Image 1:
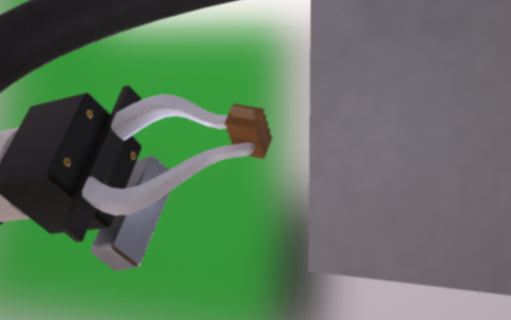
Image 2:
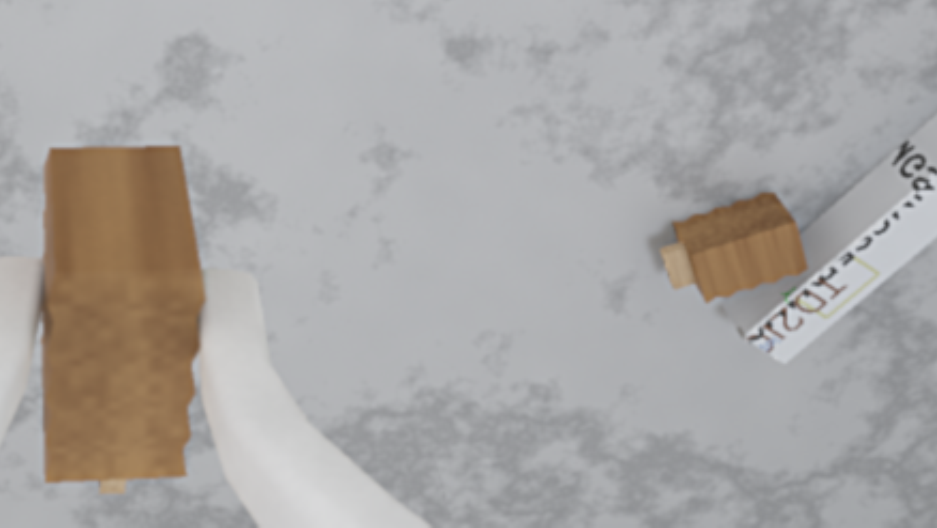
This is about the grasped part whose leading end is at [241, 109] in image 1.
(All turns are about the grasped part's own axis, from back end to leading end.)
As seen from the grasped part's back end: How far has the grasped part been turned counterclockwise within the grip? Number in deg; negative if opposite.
7
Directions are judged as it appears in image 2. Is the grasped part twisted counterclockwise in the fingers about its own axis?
Yes
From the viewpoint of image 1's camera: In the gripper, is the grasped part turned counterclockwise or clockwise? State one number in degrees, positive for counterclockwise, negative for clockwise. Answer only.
-7
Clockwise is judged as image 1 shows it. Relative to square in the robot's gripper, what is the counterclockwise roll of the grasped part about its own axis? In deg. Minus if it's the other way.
-7
